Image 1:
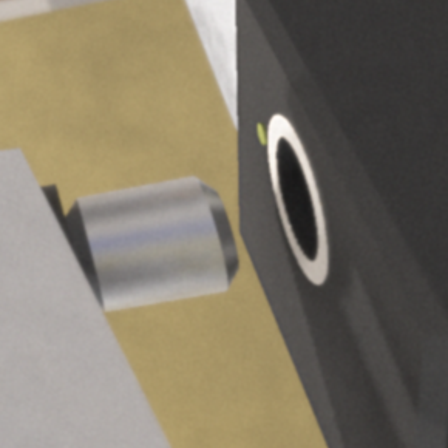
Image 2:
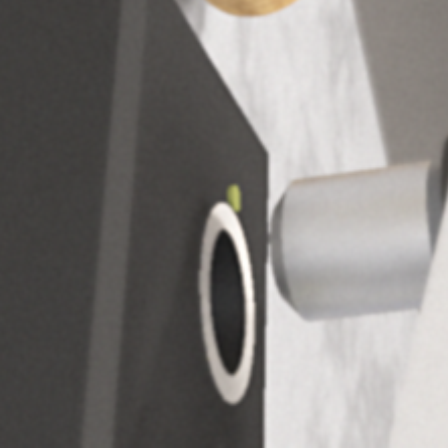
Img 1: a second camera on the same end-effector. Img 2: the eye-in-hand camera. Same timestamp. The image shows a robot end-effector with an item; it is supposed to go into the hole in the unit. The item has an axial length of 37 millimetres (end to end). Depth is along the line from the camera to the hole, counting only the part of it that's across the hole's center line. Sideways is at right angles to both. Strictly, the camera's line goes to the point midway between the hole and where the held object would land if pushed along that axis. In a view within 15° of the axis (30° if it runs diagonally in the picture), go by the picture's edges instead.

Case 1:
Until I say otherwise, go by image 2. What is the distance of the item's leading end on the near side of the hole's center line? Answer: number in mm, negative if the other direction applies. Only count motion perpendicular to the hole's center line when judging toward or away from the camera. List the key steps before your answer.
Image 2: tip at [284, 251], hole at [228, 300]
Image 1: tip at [226, 229], hole at [296, 197]
Let g be the gap along the axis, d the offset away from image 2's camera, and s the offset downward in image 2
s ≈ -3.0 mm
In image 2 it looks 4.4 mm out along the axis: 0.96 g + 0.27 d = 4.4
In image 1 it looks 2.0 mm across the axis (down is positive): -0.9 d + 0.44 s = 2.0
Solving: g = 5.6 mm, d = -3.7 mm
Answer: 3.7
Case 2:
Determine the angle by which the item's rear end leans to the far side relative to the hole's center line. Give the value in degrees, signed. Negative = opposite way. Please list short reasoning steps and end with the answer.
If it were straight, the item would be seen about 76° from end-on
It's seen about 72° from end-on
Its rear end leans 76 - 72 = 4° to the near side, so its tip points to the far side
Answer: -4
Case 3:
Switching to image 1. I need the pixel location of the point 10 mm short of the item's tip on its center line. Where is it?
[116, 249]
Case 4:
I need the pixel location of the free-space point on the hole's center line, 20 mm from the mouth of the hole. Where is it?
[67, 225]
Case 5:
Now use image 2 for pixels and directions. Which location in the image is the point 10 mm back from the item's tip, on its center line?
[411, 235]
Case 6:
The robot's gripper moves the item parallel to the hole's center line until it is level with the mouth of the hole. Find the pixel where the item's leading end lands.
[212, 260]
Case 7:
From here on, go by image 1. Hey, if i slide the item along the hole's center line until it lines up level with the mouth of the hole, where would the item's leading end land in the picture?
[290, 222]
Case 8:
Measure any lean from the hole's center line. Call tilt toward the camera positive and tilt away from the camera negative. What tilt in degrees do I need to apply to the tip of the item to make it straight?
-2°
